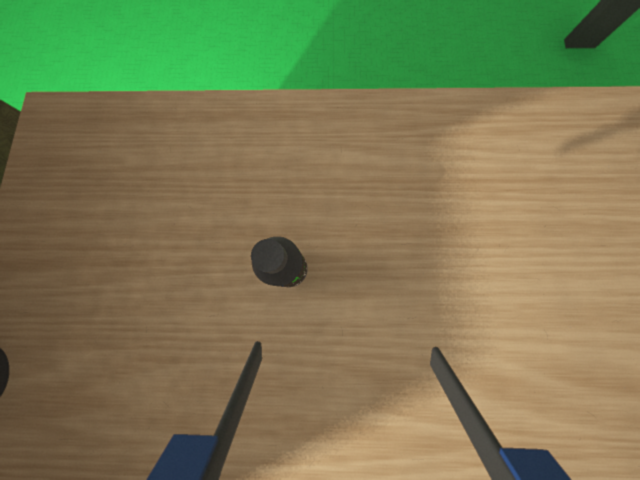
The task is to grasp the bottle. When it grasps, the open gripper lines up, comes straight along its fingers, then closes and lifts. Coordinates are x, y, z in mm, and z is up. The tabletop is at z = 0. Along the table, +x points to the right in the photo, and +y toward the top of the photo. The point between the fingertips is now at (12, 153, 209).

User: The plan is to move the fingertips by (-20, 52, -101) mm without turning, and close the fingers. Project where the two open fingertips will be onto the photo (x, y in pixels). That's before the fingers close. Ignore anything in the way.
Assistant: (269, 265) and (360, 267)

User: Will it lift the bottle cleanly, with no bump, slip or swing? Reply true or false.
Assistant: false
